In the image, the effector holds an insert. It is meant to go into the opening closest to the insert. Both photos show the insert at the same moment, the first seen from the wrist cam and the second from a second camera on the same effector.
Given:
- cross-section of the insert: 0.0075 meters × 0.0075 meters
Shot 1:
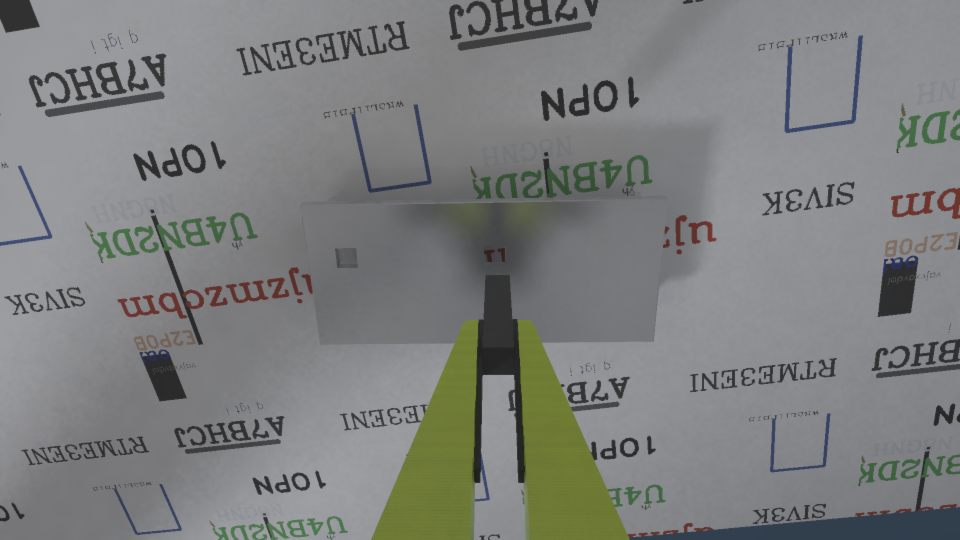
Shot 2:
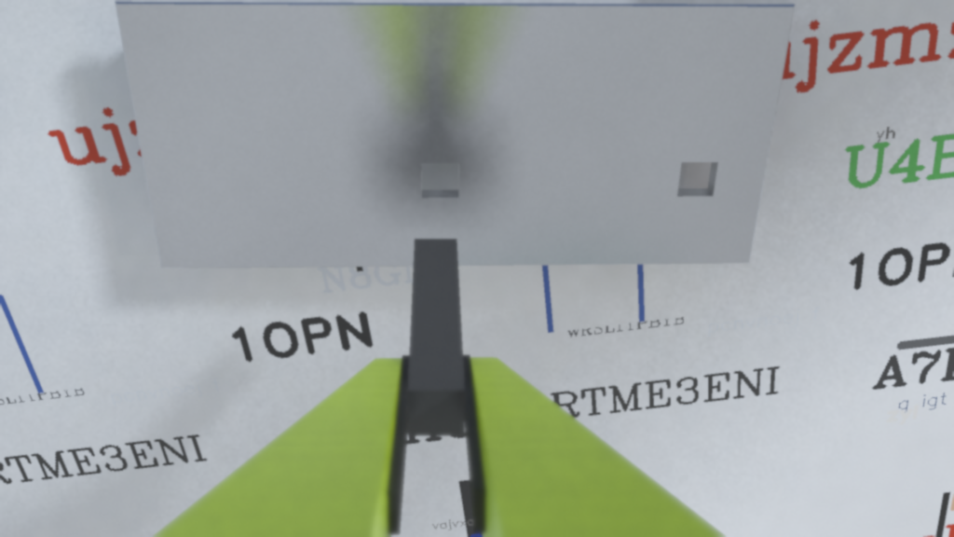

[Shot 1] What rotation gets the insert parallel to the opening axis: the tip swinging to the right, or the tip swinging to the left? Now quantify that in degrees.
0°

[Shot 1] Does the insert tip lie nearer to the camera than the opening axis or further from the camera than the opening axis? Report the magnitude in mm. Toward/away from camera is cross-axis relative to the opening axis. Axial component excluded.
nearer, 1.7 mm

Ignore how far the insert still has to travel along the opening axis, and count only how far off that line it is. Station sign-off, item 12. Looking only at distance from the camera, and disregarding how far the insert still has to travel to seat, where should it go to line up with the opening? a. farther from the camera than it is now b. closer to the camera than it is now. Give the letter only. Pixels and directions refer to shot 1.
a
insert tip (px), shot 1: (497, 286)
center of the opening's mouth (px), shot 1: (494, 256)
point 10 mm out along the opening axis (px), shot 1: (494, 265)
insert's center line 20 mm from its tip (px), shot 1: (497, 314)
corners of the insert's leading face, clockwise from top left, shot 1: (485, 275), (509, 274), (509, 297), (485, 297)
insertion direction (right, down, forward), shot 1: [0.03, -0.37, 0.93]
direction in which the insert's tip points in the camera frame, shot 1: [0.03, -0.37, 0.93]
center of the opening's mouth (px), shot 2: (440, 180)
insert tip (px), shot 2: (435, 257)
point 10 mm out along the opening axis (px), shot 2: (440, 199)
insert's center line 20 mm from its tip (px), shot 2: (436, 315)
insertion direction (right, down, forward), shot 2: [-0.04, -0.47, 0.88]
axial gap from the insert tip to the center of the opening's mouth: 31.8 mm
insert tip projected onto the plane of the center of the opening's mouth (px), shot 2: (435, 187)
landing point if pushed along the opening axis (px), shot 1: (497, 251)
